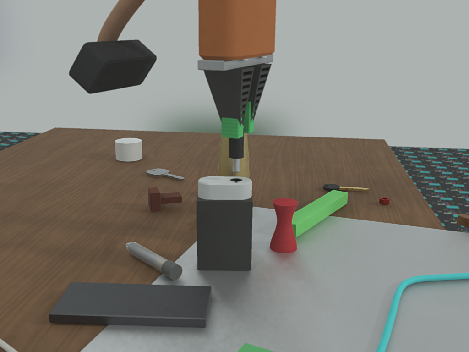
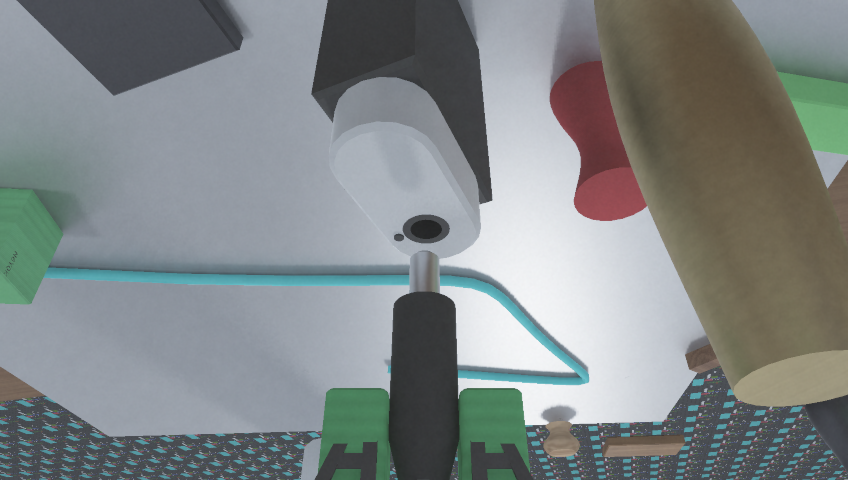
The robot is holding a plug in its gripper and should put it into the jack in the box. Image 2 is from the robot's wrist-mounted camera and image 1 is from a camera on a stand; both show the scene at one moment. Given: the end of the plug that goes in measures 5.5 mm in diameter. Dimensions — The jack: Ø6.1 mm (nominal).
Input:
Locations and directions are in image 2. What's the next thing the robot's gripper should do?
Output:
It's lined up and straight, so push it straight in.
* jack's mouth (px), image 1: (236, 180)
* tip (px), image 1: (236, 171)
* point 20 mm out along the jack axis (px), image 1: (236, 153)
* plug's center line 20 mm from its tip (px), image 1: (236, 144)
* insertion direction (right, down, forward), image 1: [-0.01, 0.96, 0.28]
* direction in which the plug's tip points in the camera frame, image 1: [-0.01, 0.96, 0.28]
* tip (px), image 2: (424, 256)
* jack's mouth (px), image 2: (426, 229)
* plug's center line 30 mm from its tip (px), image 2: (424, 413)
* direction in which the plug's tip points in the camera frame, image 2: [0.00, -0.80, 0.60]
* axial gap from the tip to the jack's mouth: 6.4 mm
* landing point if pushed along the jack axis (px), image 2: (424, 229)
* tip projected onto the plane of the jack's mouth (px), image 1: (235, 180)
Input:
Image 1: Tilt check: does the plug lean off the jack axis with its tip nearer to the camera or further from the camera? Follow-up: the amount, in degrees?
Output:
0°
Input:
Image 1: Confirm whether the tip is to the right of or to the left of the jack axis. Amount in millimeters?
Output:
left, 0.2 mm
